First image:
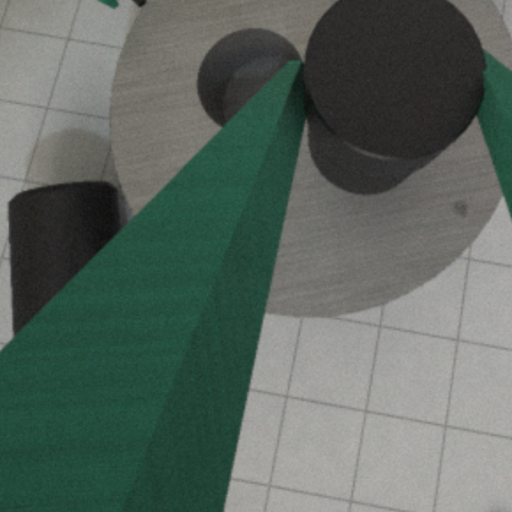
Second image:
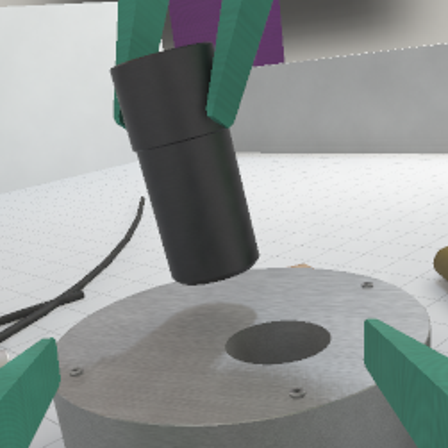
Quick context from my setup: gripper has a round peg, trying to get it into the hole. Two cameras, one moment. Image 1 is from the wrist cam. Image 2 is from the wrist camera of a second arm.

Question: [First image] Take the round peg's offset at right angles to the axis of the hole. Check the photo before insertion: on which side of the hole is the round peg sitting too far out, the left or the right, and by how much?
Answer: The right, 33 mm

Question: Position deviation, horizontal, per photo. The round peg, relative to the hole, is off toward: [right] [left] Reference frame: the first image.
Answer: Right

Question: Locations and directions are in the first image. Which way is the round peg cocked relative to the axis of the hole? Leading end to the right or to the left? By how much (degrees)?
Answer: 6.9° left

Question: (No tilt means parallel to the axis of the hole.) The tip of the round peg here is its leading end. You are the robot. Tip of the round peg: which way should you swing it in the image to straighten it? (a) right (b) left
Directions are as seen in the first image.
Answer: a

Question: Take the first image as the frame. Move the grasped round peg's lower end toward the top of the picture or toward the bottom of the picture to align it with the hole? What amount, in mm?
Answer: 18 mm up

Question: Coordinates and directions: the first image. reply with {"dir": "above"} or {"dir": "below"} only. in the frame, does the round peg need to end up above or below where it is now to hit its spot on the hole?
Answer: {"dir": "above"}

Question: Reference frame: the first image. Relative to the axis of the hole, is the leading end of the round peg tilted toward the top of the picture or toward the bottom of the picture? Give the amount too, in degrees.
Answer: 2.0° down

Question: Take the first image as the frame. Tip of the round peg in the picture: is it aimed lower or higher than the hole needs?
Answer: lower

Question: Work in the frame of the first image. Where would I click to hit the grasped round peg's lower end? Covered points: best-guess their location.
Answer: (365, 137)

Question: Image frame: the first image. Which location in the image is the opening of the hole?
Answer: (251, 80)

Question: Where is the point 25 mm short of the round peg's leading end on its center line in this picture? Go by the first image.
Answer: (374, 118)

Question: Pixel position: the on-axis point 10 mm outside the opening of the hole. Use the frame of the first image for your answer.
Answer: (244, 72)

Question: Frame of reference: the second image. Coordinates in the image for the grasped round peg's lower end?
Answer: (217, 271)

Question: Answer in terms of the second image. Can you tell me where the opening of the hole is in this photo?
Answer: (277, 341)

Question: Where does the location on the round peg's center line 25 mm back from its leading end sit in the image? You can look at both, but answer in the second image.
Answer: (198, 198)

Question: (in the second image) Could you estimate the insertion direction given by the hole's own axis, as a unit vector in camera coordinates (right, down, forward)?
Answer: [0.13, 0.93, 0.35]

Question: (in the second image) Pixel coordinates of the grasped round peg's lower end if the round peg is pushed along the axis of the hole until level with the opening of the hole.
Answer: (221, 306)

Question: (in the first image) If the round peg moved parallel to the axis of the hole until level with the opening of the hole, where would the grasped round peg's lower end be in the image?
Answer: (367, 143)

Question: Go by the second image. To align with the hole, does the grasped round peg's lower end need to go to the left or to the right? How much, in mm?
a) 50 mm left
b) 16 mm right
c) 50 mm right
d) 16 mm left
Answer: b

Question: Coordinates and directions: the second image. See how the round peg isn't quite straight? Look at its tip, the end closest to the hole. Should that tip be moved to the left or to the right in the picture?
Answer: Left

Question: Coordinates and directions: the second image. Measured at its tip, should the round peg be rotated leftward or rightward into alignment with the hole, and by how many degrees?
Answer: Leftward, 6.7°
